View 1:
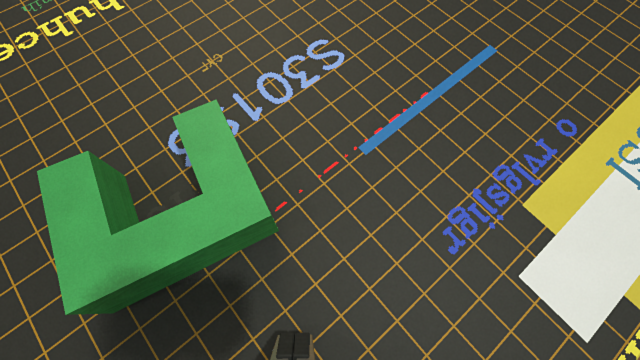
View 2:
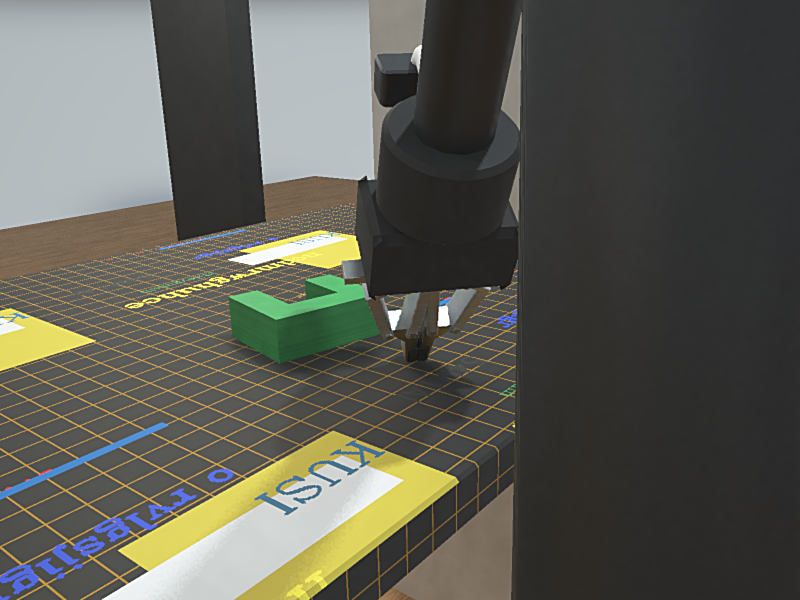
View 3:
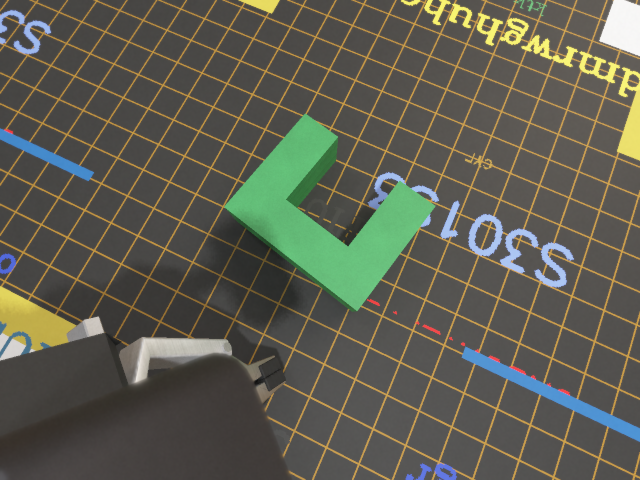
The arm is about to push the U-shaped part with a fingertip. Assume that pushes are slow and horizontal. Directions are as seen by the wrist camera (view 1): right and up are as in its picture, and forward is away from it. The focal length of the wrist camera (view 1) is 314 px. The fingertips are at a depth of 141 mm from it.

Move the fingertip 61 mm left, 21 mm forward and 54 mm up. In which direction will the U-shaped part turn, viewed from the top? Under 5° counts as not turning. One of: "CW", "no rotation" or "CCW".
no rotation
